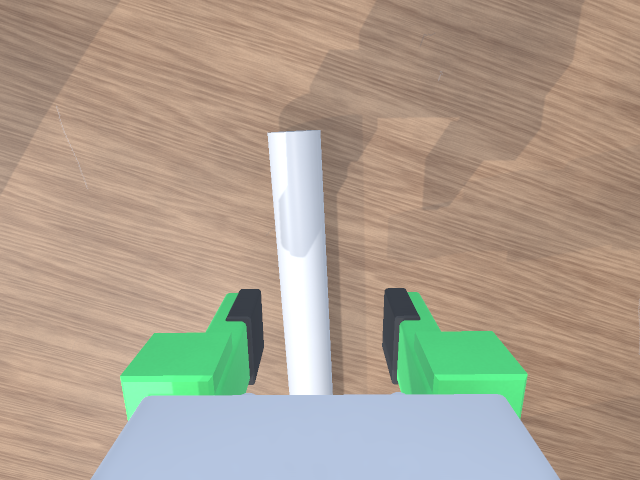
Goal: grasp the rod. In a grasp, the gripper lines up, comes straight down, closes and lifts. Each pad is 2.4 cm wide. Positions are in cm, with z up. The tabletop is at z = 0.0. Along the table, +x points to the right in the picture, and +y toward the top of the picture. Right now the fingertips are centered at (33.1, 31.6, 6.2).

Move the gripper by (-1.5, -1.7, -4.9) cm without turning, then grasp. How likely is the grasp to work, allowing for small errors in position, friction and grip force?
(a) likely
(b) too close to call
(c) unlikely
b

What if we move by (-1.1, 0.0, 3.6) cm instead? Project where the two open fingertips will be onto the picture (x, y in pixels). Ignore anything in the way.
(211, 374) and (365, 373)

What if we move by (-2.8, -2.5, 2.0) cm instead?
(182, 405) and (311, 405)
